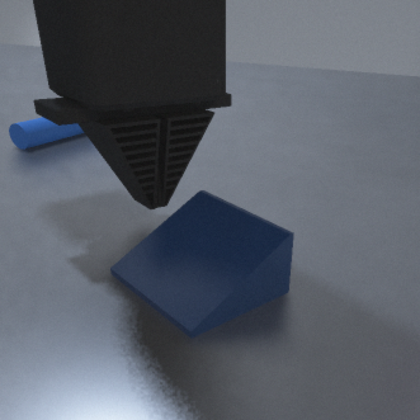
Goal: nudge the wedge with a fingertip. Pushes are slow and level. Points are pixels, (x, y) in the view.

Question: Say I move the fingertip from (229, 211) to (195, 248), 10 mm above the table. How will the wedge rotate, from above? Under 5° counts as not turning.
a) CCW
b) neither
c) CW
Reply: a
